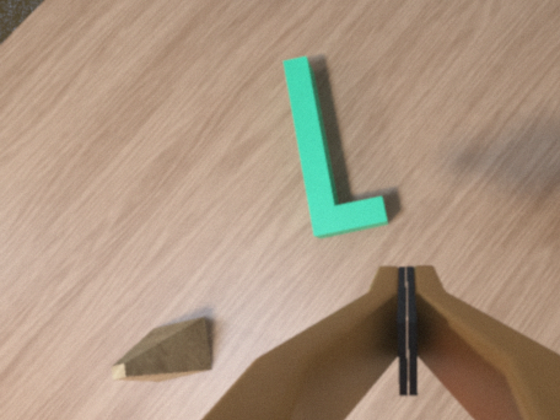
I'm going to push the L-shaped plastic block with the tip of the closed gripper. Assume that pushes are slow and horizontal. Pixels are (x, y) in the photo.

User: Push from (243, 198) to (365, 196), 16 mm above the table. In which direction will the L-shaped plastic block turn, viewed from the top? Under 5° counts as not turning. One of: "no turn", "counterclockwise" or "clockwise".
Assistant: counterclockwise
